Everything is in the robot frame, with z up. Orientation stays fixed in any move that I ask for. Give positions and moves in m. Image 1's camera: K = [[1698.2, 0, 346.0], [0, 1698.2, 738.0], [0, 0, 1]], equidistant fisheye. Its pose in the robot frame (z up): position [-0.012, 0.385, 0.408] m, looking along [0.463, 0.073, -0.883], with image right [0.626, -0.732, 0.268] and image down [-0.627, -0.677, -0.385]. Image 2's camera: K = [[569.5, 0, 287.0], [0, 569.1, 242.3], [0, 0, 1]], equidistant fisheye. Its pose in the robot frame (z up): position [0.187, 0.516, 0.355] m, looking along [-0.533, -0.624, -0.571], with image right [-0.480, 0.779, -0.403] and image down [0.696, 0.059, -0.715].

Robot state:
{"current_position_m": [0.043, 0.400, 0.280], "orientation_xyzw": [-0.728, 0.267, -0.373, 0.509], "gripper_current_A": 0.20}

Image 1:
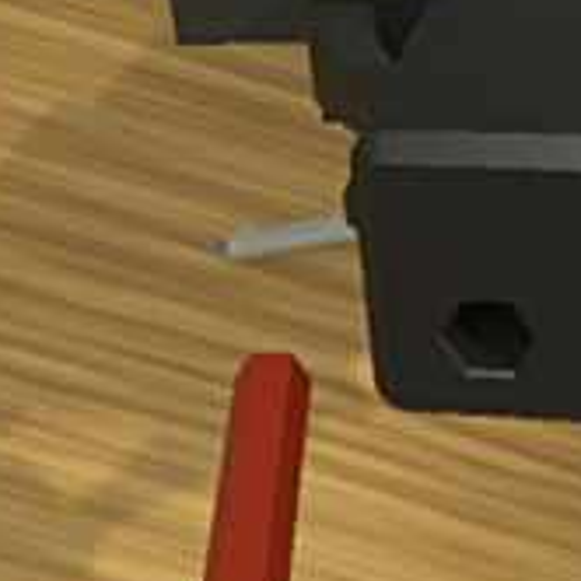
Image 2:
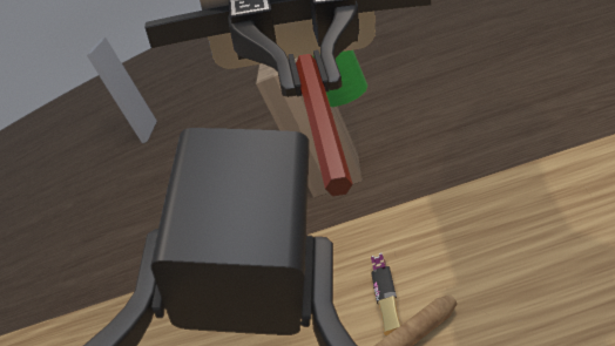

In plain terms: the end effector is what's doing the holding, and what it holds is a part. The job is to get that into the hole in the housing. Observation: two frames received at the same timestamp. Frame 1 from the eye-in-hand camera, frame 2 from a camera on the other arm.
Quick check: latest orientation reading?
[-0.728, 0.267, -0.373, 0.509]

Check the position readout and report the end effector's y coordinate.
0.400 m

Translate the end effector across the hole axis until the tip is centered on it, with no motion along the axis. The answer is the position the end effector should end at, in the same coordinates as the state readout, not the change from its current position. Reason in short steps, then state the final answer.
Now at [0.043, 0.400, 0.280]
Move by [0.010, -0.015, 0.013]
x: 0.043 + 0.010 = 0.053
y: 0.400 - 0.015 = 0.385
z: 0.280 + 0.013 = 0.293
So: [0.053, 0.385, 0.293]
